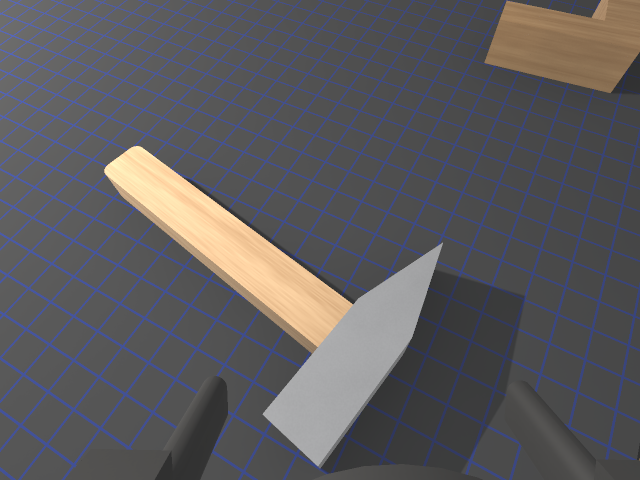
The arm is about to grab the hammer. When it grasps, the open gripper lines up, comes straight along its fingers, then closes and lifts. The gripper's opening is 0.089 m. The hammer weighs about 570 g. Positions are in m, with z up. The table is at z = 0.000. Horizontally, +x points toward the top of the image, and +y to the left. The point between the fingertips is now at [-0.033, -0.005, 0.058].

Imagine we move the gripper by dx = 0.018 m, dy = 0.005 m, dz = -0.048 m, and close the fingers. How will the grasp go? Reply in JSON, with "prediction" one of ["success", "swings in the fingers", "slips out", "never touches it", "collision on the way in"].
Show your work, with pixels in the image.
Open fingertips: [243, 375] and [444, 378]
Their height above the table: 0.009 m
Way in: clear.
The fingers overlap it by 0.031 m from their tips.
Width at the pads: 0.049 m
Once gripped, the pads press on it head-on.
Weight: about 570 g
Center of mass: [343, 346]
The pads can hold that.
Answer: {"prediction": "success"}
